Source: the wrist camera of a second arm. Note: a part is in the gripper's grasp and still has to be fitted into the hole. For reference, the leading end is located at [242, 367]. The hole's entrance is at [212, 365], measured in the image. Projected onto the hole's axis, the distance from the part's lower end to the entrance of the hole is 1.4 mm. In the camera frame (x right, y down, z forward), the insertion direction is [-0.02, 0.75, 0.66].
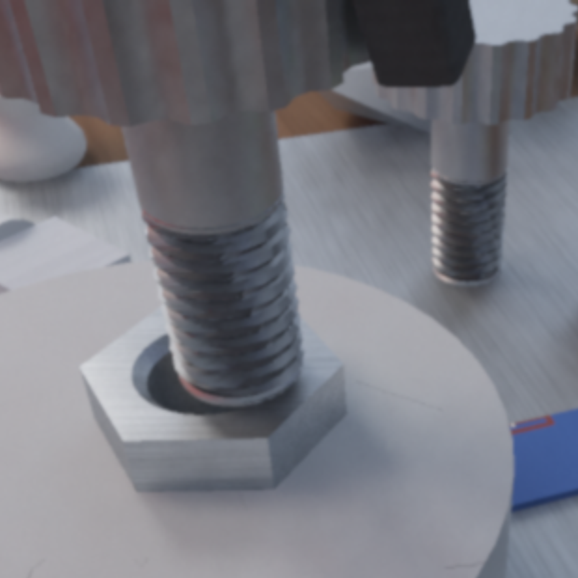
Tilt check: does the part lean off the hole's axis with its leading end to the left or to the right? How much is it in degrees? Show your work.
Leading end at [242, 367]
50 mm back along its center line: [187, 51]
If it were straight, that would be at [192, 44]
The difference has a component of 6.3 px to the left
At about 8.3 px/mm, that's 6.3 / 8.3 = 0.8 mm
Its top leans asin(0.8 / 50) = 1° that way, so its leading end points to the right
Answer: Right, 1°
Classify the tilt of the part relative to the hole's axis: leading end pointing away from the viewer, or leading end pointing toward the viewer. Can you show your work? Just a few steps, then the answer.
Leading end at [242, 367]
50 mm back along its center line: [187, 51]
If it were straight, that would be at [192, 44]
The difference has a component of 6.0 px toward the viewer
At about 2.96 px/mm, that's 6.0 / 2.96 = 2.0 mm
Its top leans asin(2.0 / 50) = 2° that way, so its leading end points away from the viewer
Answer: Away
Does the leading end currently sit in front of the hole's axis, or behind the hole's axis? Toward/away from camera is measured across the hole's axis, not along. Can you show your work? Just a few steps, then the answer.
Leading end at [242, 367], hole at [212, 365]
Gap along the axis ≈ 1.4 mm
Pushed straight in, it lands at [243, 374]
Its miss has a component of 13.9 px toward the viewer
Scale that way ≈ 3.76 px/mm
Offset = 13.9 / 3.76 = 3.7 mm
Answer: In front
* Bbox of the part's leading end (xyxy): [183, 332, 300, 405]
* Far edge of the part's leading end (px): [235, 333]
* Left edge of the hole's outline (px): [144, 374]
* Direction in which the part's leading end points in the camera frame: [-0.01, 0.72, 0.69]
